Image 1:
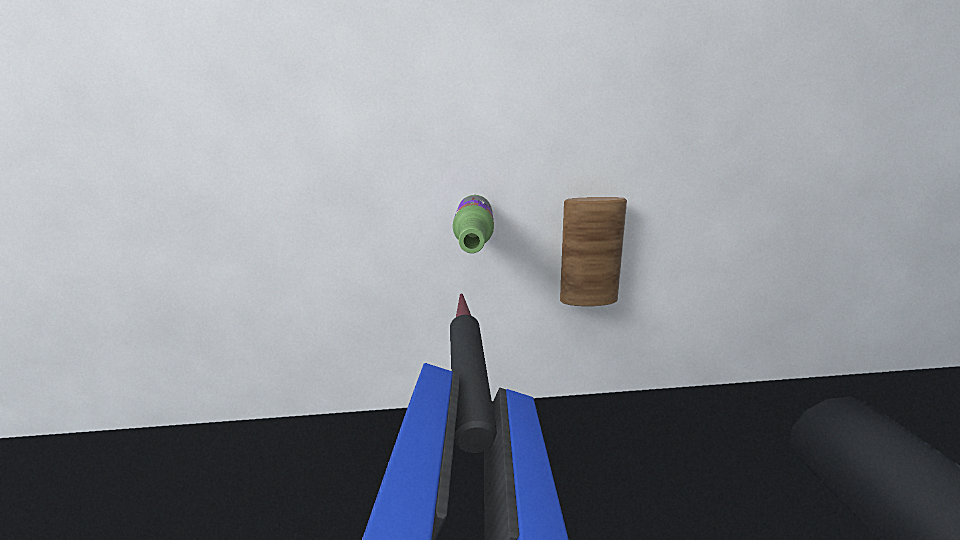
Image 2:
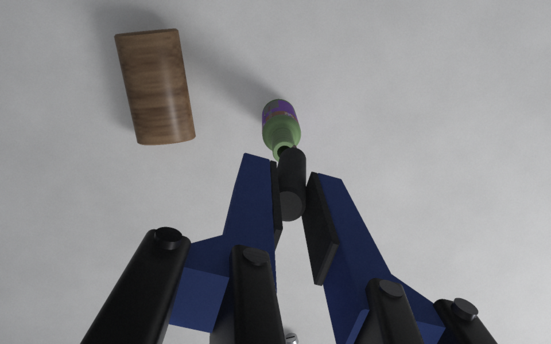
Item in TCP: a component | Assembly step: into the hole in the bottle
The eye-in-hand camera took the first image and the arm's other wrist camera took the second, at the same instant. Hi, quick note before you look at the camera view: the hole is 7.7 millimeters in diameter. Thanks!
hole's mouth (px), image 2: (284, 152)
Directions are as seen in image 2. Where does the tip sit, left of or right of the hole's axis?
right
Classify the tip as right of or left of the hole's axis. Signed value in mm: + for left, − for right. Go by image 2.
-5.2
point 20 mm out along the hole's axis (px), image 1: (470, 252)
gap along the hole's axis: 32.8 mm
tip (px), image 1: (461, 295)
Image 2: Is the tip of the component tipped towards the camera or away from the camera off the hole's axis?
away
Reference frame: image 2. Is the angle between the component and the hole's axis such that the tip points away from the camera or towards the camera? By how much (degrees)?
7° away
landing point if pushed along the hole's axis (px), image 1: (464, 269)
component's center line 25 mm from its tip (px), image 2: (292, 161)
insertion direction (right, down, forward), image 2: [-0.03, -0.37, 0.93]
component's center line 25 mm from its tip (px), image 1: (464, 329)
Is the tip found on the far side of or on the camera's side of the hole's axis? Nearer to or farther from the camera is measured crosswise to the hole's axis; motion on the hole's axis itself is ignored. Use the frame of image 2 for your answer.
camera's side
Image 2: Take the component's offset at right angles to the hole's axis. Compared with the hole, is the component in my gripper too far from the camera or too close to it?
It's too close to the camera.
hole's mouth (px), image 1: (471, 241)
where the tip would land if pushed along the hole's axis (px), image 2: (289, 125)
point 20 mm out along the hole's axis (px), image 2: (286, 166)
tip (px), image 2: (294, 146)
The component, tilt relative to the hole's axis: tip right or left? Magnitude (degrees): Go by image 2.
5° right
